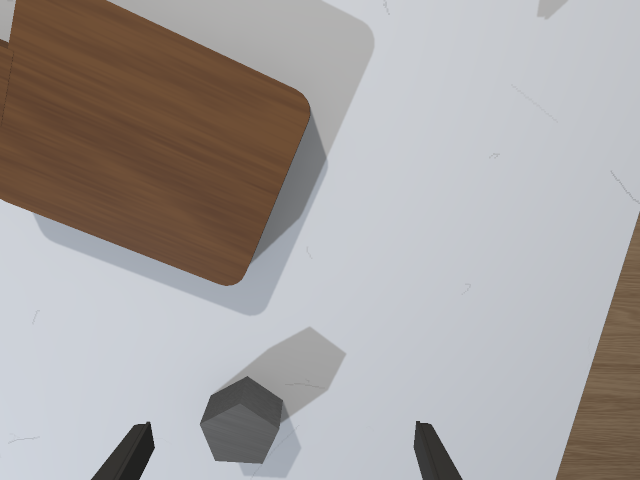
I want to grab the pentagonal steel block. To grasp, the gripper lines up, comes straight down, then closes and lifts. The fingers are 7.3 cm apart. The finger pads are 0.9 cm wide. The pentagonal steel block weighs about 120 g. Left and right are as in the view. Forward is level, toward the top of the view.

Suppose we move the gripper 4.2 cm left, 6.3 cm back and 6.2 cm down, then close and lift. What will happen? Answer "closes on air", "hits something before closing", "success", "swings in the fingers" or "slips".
success

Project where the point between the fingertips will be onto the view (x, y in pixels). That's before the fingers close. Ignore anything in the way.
(213, 433)
